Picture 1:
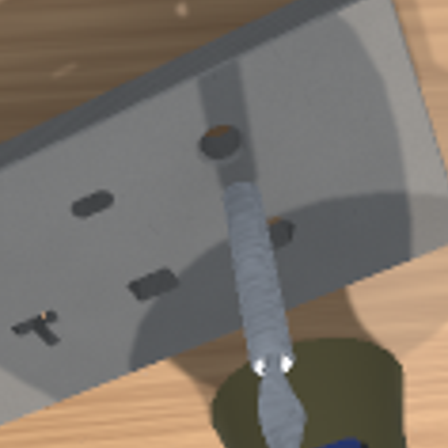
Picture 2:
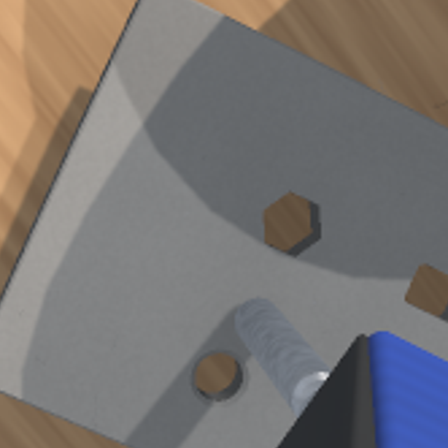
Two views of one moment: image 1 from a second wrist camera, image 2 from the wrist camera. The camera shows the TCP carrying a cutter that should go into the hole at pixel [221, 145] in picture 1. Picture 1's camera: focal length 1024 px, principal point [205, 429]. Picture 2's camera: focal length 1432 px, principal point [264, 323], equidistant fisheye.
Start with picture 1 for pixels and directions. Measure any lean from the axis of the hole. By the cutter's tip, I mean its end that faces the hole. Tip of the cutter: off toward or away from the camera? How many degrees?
Away, 3.1°
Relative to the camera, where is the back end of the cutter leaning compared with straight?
Toward the camera
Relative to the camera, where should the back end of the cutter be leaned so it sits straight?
Away from the camera
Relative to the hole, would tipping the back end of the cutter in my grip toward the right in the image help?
Yes
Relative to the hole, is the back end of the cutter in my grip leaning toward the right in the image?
No
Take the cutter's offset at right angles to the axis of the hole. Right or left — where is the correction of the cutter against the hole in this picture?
Left
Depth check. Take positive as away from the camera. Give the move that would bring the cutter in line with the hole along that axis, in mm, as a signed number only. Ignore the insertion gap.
-9.3
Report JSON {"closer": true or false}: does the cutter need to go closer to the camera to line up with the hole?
{"closer": true}
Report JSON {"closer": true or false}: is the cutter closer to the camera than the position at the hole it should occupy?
{"closer": false}
